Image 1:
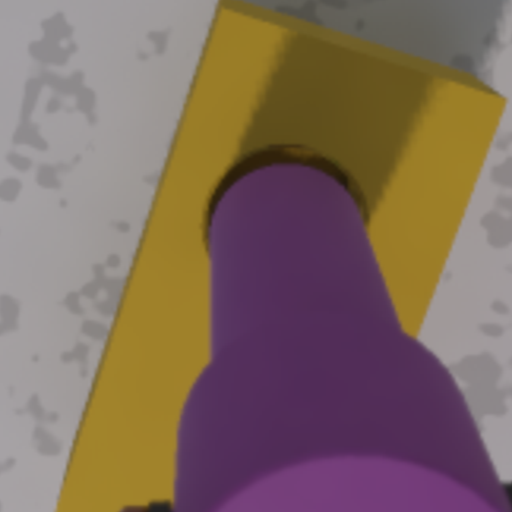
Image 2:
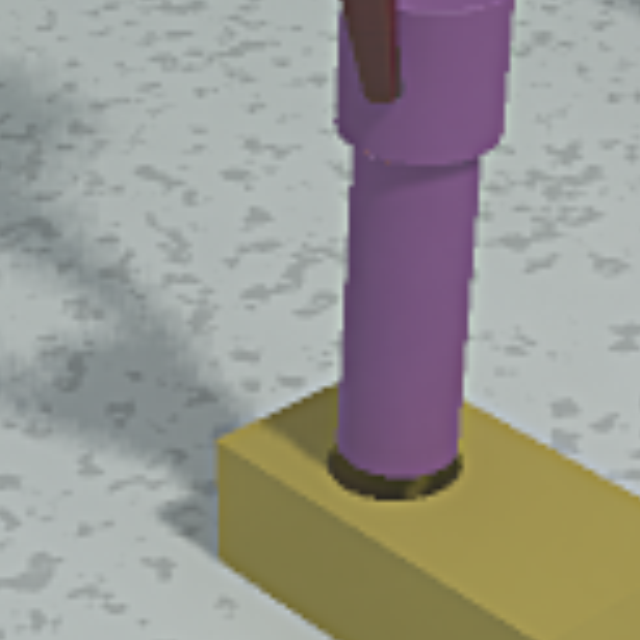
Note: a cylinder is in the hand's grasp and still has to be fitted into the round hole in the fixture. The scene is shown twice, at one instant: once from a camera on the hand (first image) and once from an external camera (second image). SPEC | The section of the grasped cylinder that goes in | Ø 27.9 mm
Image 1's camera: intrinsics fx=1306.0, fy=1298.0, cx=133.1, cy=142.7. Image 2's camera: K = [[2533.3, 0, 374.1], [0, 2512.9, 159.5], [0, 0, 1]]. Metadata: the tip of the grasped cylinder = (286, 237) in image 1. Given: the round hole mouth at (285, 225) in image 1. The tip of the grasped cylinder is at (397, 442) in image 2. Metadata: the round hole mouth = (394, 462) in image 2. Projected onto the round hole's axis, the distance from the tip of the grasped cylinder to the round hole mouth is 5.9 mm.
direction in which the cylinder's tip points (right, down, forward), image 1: [0.06, -0.25, 0.97]
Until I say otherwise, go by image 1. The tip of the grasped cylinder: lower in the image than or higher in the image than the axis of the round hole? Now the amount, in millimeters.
lower, 0.7 mm
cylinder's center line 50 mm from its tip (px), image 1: (305, 345)
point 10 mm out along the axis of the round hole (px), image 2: (394, 425)
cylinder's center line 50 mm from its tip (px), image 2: (410, 254)
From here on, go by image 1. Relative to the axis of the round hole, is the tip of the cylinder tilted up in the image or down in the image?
up
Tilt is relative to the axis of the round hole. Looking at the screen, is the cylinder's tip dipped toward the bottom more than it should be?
No
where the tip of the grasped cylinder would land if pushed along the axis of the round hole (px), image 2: (397, 463)
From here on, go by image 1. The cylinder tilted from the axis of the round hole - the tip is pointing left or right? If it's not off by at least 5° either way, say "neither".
neither
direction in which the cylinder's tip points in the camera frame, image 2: [-0.05, 0.88, 0.47]
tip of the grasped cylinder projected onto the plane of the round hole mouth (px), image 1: (284, 229)
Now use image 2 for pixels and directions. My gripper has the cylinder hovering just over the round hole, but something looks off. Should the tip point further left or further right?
Further right.
